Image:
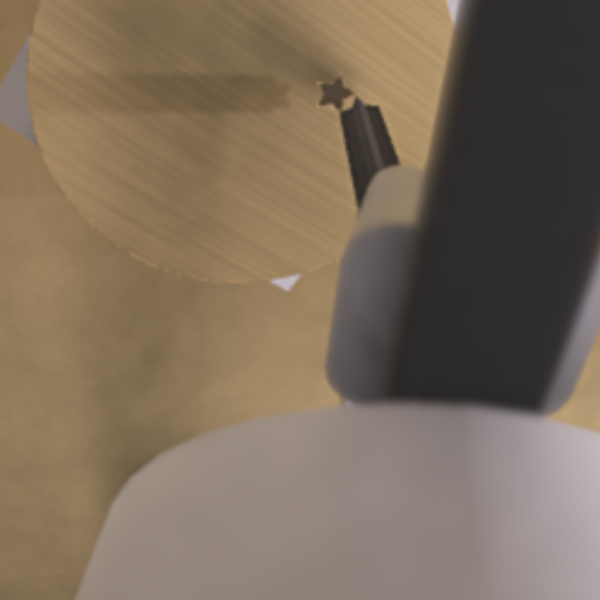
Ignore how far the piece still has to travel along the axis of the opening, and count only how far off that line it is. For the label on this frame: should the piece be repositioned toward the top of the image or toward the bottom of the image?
Top
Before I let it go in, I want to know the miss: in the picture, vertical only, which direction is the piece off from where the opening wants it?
Down
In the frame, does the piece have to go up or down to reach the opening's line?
It has to go up in the frame.
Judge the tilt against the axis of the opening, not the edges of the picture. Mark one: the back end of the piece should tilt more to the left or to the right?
right
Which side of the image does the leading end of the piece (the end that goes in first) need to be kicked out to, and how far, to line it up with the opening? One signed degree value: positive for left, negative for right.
6°
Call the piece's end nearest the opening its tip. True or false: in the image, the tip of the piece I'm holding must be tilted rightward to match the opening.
False
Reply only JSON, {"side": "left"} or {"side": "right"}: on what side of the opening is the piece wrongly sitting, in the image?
{"side": "right"}
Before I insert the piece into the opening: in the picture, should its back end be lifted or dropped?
Lifted
